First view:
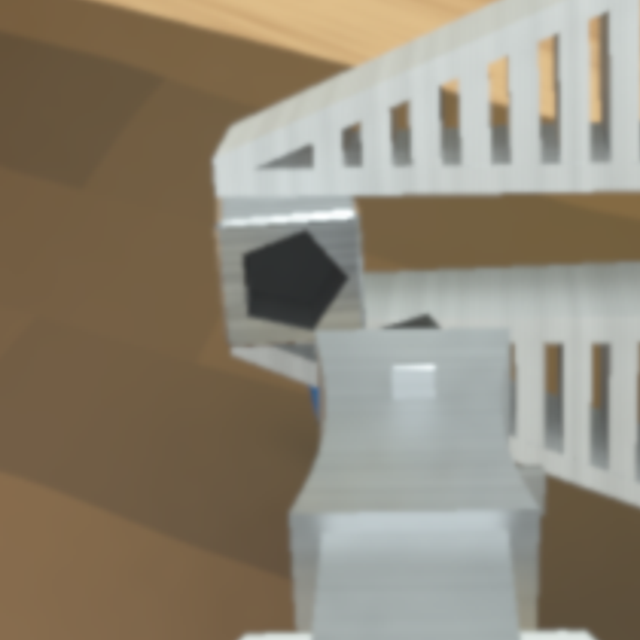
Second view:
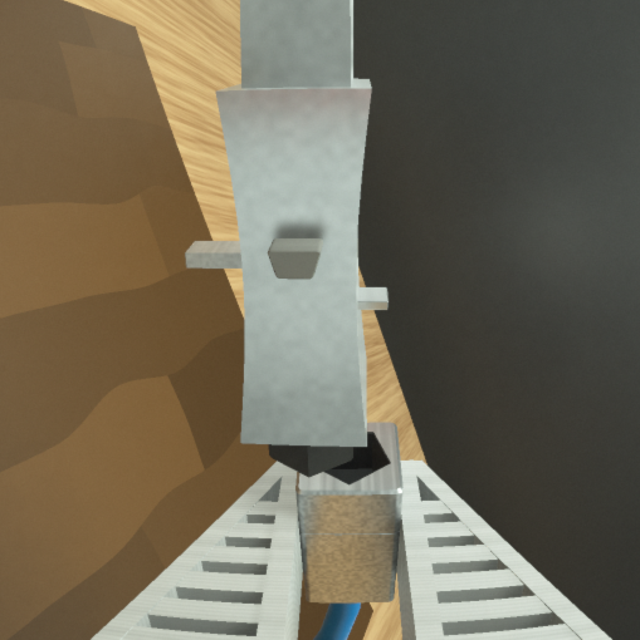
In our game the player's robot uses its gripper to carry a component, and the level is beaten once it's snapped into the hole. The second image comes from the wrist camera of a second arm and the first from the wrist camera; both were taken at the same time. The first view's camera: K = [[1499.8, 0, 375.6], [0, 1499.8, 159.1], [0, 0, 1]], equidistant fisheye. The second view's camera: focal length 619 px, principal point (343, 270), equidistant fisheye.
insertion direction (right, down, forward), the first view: [-0.08, -0.29, 0.95]
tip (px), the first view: (413, 355)
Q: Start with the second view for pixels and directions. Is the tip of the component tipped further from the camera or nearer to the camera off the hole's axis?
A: nearer
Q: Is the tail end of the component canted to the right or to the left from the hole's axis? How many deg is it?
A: right, 1°
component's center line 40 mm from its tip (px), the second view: (302, 35)
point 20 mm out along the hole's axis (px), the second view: (348, 316)
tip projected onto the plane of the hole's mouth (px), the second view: (315, 514)
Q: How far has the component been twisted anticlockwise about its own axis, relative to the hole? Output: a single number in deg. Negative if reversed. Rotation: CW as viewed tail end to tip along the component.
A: -1
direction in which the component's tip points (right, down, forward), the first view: [0.02, -0.29, 0.96]
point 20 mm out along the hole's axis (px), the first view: (299, 375)
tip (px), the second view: (312, 451)
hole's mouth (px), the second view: (349, 454)
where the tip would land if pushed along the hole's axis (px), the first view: (402, 311)
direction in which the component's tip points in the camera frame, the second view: [0.00, 0.94, 0.35]
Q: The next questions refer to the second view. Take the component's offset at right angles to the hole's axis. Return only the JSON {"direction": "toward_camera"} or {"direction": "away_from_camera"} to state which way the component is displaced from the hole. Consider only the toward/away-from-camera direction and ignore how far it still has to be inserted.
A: {"direction": "toward_camera"}
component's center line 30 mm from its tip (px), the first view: (415, 535)
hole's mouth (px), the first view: (291, 282)
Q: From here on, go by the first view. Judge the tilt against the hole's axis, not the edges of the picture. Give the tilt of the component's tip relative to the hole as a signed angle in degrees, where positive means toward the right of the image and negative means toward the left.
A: +6°
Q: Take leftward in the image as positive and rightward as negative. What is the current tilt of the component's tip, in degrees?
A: -6°
